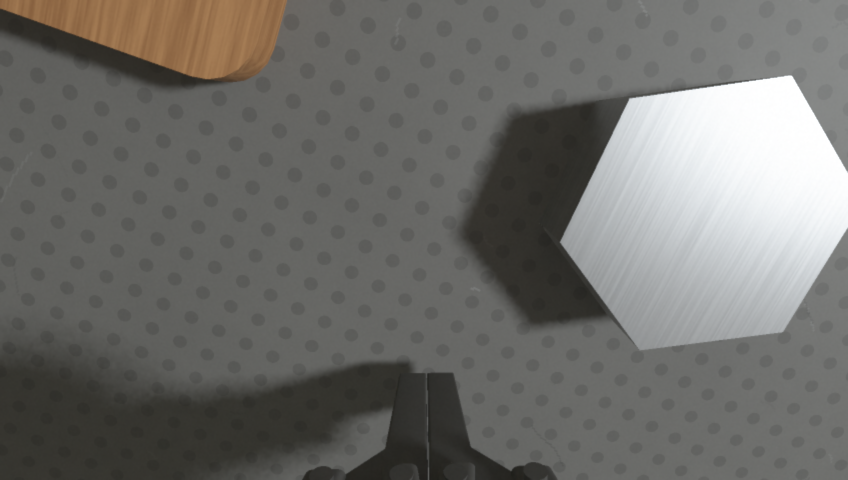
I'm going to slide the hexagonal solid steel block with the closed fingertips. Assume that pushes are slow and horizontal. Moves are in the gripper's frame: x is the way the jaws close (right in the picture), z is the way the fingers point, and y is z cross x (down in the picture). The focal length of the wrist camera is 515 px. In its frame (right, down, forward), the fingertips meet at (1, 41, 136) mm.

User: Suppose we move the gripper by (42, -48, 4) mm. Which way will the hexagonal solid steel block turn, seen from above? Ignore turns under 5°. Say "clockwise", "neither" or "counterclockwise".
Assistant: clockwise
